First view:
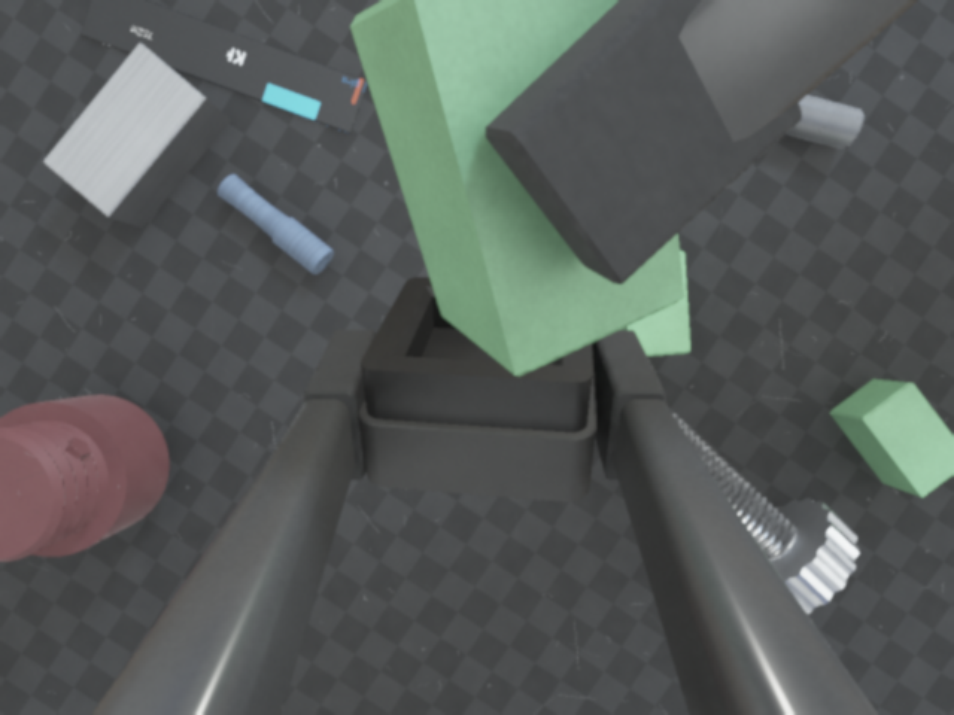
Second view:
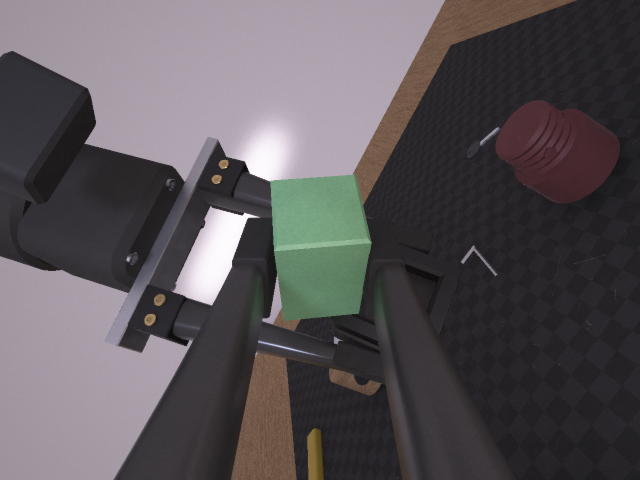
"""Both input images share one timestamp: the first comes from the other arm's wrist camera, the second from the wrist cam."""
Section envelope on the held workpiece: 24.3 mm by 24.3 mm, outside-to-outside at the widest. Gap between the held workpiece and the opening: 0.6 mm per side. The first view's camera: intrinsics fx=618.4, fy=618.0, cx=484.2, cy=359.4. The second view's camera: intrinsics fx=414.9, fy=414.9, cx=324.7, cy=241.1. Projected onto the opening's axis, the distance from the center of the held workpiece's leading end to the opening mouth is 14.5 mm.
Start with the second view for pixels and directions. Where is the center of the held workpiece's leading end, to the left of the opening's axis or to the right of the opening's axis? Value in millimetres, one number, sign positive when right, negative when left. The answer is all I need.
-27.1
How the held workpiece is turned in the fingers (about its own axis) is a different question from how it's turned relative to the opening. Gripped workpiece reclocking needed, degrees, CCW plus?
-7°
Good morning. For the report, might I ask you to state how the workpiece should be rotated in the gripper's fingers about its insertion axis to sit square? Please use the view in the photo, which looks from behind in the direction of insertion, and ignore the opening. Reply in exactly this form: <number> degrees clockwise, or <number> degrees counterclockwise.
7 degrees clockwise
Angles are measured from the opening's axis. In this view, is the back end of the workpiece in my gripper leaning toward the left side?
No
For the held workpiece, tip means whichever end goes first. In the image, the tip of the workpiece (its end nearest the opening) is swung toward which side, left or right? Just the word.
left
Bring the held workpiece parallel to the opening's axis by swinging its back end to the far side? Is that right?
no
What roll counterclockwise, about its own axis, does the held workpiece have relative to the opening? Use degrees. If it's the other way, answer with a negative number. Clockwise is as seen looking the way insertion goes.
32
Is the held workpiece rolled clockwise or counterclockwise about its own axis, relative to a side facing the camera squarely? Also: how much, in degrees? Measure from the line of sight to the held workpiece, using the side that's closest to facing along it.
counterclockwise, 6°
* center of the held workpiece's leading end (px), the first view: (554, 312)
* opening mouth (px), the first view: (486, 321)
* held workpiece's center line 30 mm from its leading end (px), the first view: (502, 79)
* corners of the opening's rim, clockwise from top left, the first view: (431, 289), (557, 295), (554, 360), (402, 352)
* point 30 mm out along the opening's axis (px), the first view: (485, 153)
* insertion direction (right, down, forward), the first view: [0.01, 0.86, 0.51]
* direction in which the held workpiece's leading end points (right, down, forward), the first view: [0.25, 0.85, 0.46]
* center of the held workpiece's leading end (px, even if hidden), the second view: (317, 286)
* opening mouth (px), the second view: (395, 293)
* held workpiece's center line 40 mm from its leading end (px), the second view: (318, 209)
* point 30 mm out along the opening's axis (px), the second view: (400, 264)
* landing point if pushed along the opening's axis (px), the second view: (322, 297)
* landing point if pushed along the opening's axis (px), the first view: (549, 400)
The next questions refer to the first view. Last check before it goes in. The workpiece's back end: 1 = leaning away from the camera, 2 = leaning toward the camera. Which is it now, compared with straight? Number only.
1
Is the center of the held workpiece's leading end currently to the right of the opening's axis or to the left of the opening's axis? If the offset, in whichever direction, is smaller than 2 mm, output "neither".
right
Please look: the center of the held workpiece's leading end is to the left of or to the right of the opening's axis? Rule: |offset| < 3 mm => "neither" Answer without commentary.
right
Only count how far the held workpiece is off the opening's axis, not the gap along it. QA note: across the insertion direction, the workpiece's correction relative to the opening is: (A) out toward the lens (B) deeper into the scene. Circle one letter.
B
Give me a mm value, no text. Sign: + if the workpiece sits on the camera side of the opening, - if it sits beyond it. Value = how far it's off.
25.0
